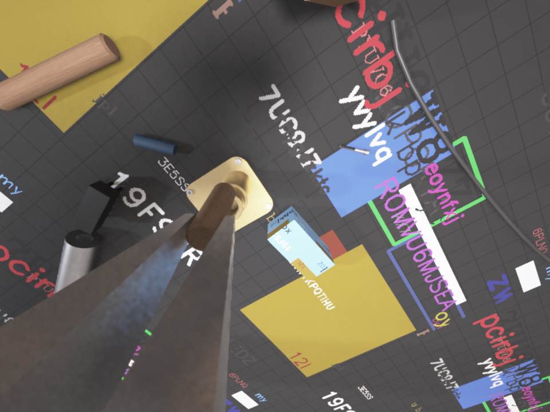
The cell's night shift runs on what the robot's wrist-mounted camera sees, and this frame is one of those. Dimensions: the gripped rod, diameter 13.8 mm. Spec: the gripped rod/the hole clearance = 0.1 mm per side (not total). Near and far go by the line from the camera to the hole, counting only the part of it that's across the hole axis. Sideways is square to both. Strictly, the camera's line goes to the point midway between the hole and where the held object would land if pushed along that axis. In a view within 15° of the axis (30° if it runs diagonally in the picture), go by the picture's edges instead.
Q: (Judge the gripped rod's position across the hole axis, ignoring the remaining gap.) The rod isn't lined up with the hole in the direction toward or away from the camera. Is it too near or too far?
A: Too near
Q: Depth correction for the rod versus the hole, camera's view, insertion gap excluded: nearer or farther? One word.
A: farther
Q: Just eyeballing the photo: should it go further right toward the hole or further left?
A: It should go further right.
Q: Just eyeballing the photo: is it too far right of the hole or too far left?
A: It's too far left.
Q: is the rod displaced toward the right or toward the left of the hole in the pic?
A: toward the left
